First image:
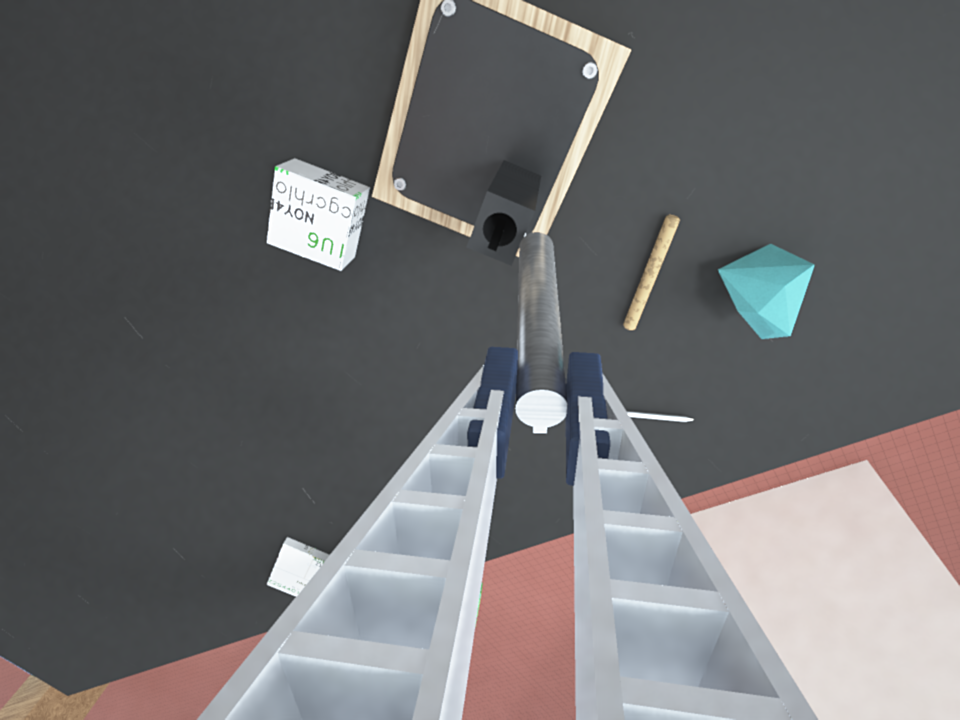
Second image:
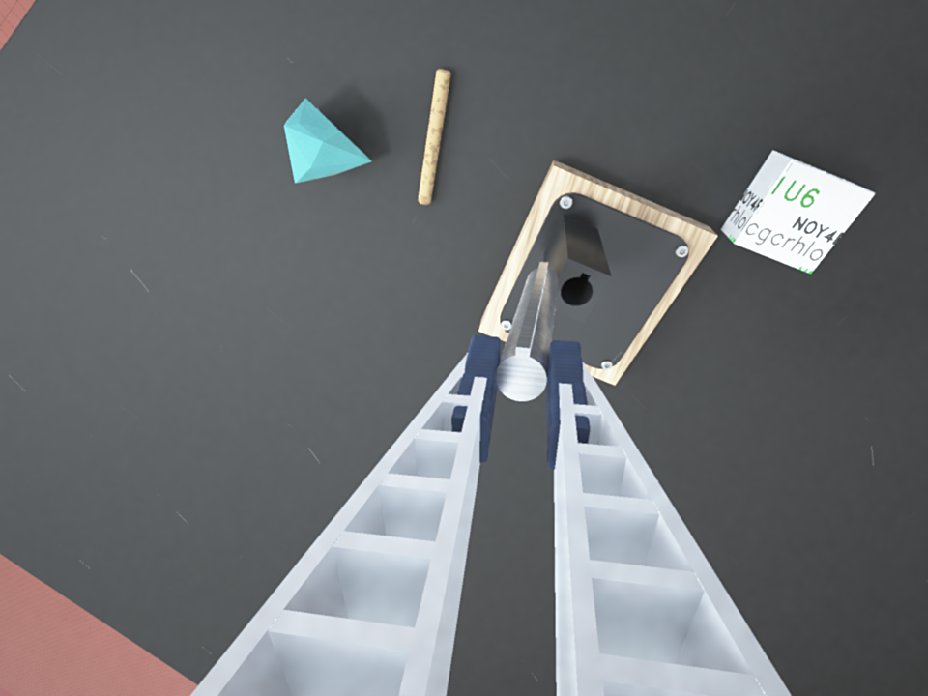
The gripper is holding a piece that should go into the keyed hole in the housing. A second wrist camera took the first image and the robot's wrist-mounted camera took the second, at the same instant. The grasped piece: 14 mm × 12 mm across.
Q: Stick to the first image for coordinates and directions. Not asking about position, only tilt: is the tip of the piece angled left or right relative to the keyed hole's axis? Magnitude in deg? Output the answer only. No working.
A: 5° left

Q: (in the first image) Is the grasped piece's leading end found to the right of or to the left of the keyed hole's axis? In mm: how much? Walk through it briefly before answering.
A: Tip at (536, 247), keyed hole at (499, 229)
Gap along the axis ≈ 3.8 mm
Pushed straight in, it lands at (536, 244)
Its miss has a component of 39.4 px right
Scale that way ≈ 2.77 px/mm
Offset = 39.4 / 2.77 = 14.2 mm
Answer: 14.2 mm right

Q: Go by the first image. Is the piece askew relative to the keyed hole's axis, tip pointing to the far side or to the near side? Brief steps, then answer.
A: Tip at (536, 247)
50 mm back along its center line: (539, 329)
If it were straight, that would be at (527, 308)
The difference has a component of 18.8 px to the far side
At about 3.26 px/mm, that's 18.8 / 3.26 = 5.8 mm
Its rear end leans asin(5.8 / 50) = 7° that way, so its tip points to the near side
Answer: near side

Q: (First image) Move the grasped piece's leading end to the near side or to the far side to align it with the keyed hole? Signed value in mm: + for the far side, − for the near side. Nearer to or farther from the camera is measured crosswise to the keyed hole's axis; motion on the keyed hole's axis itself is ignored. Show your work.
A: The first image: tip at (536, 247), keyed hole at (499, 229)
The second image: tip at (542, 282), keyed hole at (576, 291)
Let g be the gap along the axis, d the offset away from the first image's camera, and s the offset to the right in the first image
s ≈ 14.2 mm
In the first image it looks 1.5 mm out along the axis: 0.31 g + 0.94 d - 0.11 s = 1.5
In the second image it looks -5.4 mm out along the axis: 0.42 g - 0.83 d - 0.37 s = -5.4
Solving: g = 3.7 mm, d = 2.0 mm
Answer: -2.0

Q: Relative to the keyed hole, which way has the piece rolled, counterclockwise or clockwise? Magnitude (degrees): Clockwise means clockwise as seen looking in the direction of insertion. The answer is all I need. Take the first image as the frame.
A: 21° counterclockwise

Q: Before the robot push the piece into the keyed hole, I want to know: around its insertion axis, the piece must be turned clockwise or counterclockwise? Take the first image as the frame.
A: Clockwise
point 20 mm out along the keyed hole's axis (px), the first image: (493, 248)
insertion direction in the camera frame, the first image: [0.14, -0.52, 0.85]
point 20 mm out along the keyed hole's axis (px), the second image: (579, 315)
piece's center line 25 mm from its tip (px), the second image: (537, 303)
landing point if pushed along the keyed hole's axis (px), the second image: (542, 278)
